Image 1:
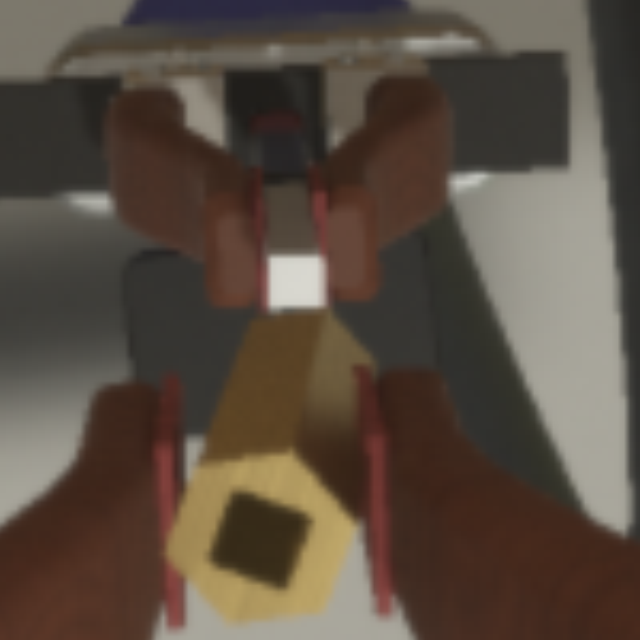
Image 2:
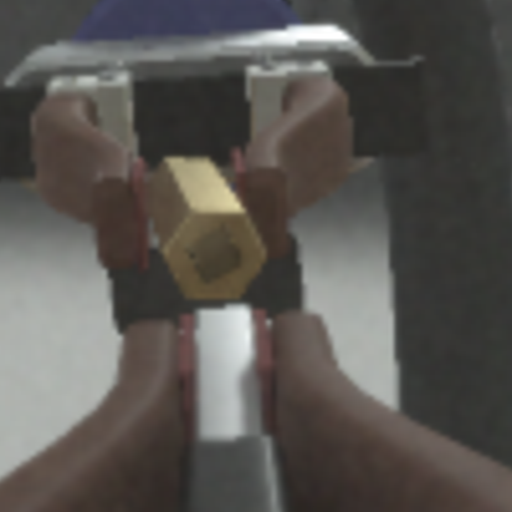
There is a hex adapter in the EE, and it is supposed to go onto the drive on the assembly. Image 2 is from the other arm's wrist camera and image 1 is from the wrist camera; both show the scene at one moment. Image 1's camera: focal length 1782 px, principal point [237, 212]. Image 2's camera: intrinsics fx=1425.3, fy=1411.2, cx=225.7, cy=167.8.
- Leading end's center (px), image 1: [301, 374]
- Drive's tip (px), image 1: [295, 281]
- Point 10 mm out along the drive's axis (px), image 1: [298, 303]
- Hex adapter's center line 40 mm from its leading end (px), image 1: [263, 526]
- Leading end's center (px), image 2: [215, 255]
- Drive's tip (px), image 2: [224, 333]
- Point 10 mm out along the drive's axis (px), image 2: [222, 309]
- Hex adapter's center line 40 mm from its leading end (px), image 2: [186, 198]
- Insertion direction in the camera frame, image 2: [0.02, 0.19, -0.98]
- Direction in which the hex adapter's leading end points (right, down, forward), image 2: [0.13, 0.18, -0.97]
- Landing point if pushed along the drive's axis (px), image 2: [219, 321]
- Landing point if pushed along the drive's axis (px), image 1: [291, 294]
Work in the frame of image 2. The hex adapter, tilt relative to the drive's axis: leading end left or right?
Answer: Right
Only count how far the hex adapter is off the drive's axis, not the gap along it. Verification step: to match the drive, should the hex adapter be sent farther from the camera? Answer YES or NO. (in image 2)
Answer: YES
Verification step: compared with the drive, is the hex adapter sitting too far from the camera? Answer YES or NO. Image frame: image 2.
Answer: NO
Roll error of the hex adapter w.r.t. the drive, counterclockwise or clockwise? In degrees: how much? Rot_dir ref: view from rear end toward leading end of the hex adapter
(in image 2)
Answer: Clockwise, 22.1°
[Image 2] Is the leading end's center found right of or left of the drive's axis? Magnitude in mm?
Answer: Left, 0.5 mm
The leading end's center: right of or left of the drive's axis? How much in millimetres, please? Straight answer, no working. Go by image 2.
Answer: Left, 0.5 mm
